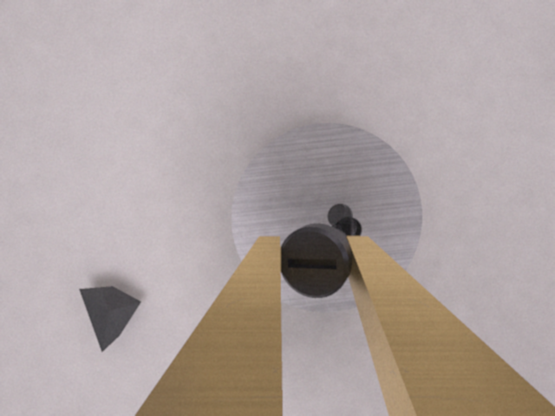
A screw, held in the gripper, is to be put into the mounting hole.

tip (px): [349, 229]
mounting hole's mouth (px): [340, 216]
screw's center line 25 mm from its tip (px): [337, 239]
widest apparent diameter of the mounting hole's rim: 26 px
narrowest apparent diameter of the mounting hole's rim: 25 px
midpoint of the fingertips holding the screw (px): [312, 248]
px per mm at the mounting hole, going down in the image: 1.9

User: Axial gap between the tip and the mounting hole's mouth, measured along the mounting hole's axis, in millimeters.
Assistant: Unclear when looking along the axis: probably 16 to 37 mm. A side view would help.
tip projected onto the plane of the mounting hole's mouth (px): [340, 221]
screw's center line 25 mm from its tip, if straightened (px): [361, 238]

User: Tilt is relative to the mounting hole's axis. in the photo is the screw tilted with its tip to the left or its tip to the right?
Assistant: right

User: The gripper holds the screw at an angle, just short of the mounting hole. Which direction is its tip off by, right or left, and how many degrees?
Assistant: Right, 22 degrees

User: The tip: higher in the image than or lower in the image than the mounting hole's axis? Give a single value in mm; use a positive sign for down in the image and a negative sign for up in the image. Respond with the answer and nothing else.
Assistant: 3.0

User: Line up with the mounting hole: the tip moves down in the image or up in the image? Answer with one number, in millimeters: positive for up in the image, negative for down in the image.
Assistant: 3.0

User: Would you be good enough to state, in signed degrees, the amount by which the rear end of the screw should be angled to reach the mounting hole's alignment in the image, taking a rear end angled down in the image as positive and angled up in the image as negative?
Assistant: -2°
